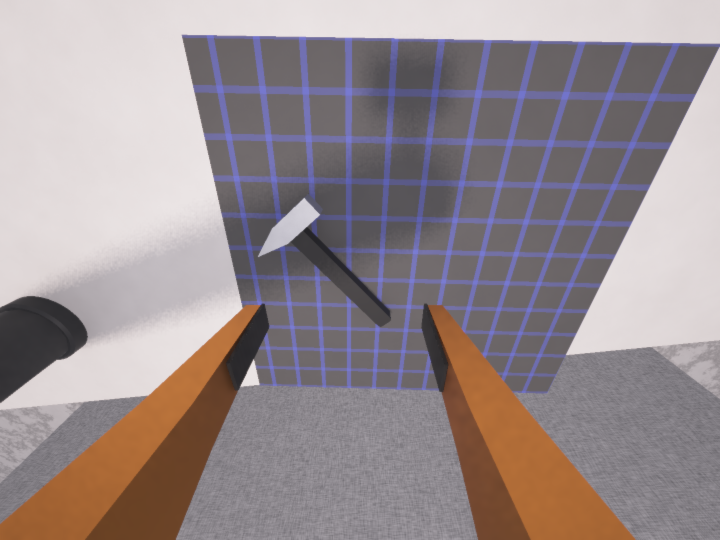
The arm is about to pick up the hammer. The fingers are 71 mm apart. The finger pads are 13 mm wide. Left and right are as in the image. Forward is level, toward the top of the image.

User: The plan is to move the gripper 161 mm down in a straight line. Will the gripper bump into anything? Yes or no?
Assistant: Yes
